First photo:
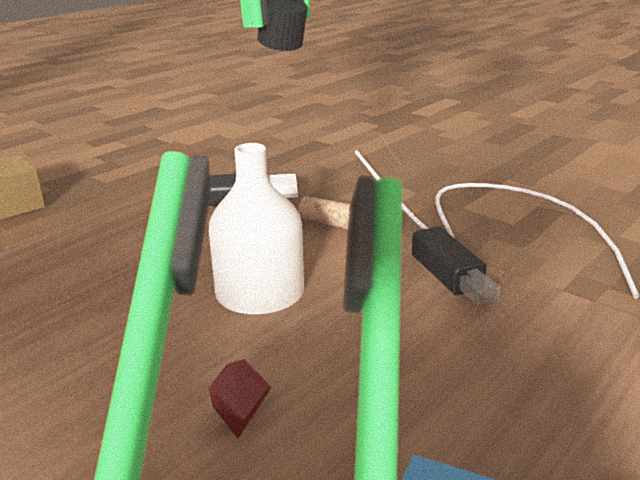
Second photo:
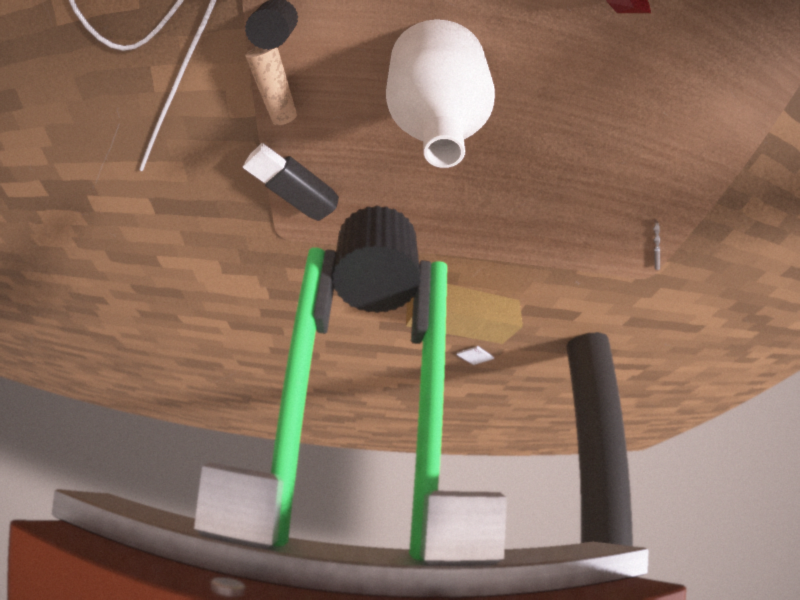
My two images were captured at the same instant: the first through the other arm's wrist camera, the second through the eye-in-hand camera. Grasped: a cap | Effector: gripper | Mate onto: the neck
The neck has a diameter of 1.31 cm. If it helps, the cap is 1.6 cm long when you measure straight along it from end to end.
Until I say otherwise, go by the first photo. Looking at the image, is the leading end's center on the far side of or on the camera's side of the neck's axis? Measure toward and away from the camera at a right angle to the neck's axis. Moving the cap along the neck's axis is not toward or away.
far side

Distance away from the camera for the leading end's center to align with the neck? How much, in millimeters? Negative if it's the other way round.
-11

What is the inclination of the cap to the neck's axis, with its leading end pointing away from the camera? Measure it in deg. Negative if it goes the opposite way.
12

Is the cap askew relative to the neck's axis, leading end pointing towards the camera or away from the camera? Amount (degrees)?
away, 12 deg

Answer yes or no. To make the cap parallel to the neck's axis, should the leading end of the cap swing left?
no

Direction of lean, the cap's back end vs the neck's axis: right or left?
right
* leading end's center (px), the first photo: [280, 41]
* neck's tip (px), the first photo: [250, 148]
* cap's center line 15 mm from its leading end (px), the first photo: [284, 4]
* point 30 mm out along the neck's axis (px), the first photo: [245, 77]
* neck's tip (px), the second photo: [444, 152]
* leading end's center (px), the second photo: [377, 239]
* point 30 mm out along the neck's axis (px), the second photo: [447, 220]
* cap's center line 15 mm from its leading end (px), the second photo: [376, 280]
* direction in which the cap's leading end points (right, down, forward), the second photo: [-0.03, -0.69, 0.72]
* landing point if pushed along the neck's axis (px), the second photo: [387, 138]
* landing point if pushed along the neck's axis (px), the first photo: [284, 138]
